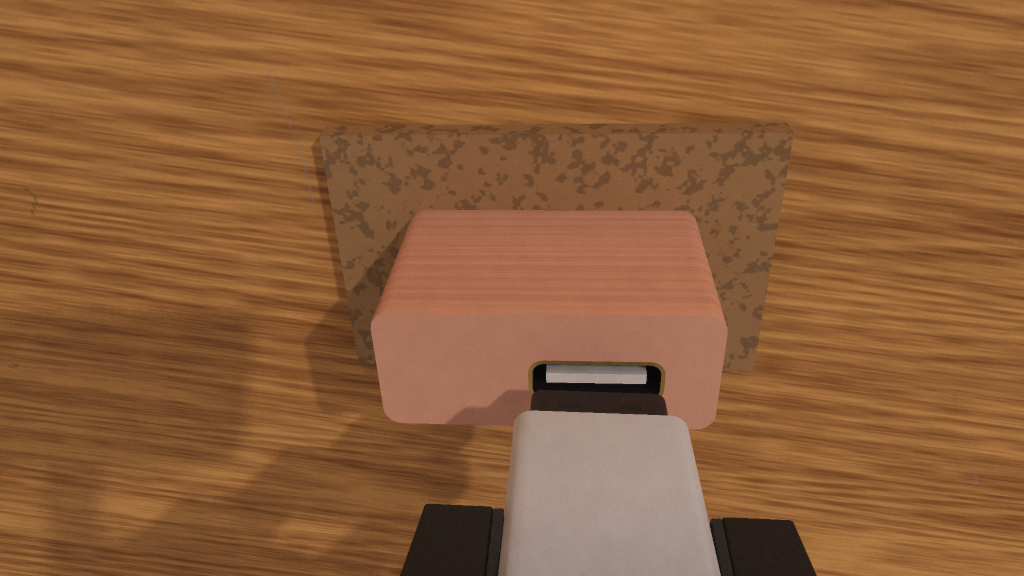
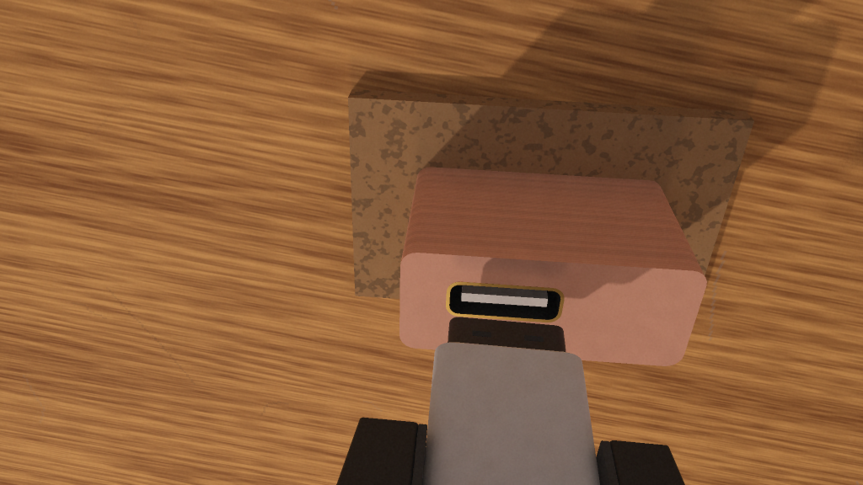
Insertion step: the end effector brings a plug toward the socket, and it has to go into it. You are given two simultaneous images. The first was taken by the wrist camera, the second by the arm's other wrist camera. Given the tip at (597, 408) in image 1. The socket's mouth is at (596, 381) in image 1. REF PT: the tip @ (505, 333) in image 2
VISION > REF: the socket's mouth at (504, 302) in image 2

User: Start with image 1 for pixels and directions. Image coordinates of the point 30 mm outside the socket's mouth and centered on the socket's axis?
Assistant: (601, 515)
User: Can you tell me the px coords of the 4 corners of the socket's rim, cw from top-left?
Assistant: (532, 363), (662, 365), (659, 399), (532, 396)
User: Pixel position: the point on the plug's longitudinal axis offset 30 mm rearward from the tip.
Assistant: (604, 544)
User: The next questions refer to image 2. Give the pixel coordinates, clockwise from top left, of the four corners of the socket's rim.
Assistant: (450, 283), (562, 291), (556, 320), (448, 312)
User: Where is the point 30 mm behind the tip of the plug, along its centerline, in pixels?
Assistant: (508, 470)
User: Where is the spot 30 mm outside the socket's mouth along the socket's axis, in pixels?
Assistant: (509, 413)
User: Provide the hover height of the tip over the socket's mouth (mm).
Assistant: 8.4 mm
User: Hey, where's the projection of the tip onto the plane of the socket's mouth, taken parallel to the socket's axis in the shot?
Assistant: (504, 306)
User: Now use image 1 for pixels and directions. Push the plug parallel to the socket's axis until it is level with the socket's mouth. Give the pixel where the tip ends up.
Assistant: (596, 376)
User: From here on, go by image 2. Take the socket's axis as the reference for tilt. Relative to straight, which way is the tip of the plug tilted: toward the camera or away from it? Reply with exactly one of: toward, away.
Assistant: toward
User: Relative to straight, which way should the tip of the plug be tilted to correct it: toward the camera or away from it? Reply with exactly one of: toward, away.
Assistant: away
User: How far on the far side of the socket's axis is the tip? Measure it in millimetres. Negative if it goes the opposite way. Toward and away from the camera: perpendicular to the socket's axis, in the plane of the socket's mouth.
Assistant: +1.0
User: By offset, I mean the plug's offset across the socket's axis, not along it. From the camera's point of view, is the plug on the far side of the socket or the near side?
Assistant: The far side
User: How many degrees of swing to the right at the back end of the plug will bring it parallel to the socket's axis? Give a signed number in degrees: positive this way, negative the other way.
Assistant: +1
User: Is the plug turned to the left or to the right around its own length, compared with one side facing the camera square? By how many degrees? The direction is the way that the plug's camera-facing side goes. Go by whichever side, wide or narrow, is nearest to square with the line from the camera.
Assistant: right, 8°
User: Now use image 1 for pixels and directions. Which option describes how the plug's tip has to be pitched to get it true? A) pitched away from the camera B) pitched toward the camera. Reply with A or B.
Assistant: B
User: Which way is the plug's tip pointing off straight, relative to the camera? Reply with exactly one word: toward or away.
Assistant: away
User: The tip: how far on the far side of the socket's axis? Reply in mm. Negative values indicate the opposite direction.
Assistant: -1.1
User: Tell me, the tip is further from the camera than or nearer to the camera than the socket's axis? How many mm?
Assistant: nearer, 1.1 mm
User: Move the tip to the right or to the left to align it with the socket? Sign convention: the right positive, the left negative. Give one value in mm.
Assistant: 0.0
